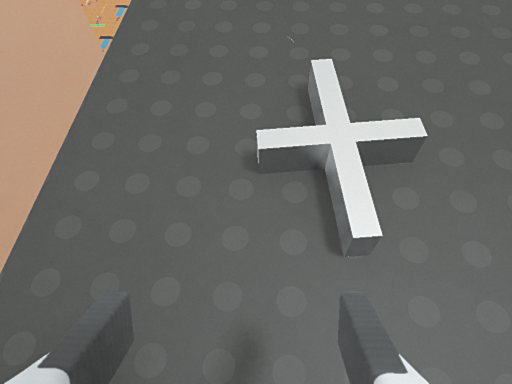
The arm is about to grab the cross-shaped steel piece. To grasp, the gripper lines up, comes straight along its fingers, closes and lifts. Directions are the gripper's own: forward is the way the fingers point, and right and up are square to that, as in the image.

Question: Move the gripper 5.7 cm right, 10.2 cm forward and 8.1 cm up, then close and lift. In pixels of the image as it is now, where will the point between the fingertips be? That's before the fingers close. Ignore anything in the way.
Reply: [359, 63]

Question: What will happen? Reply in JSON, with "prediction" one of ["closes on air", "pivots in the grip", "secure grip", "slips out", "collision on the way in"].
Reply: {"prediction": "closes on air"}

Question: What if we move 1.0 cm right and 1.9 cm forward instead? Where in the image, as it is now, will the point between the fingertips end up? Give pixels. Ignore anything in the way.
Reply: [269, 285]

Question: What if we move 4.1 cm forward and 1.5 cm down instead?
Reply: [244, 293]

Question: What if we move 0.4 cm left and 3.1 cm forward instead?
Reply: [231, 270]
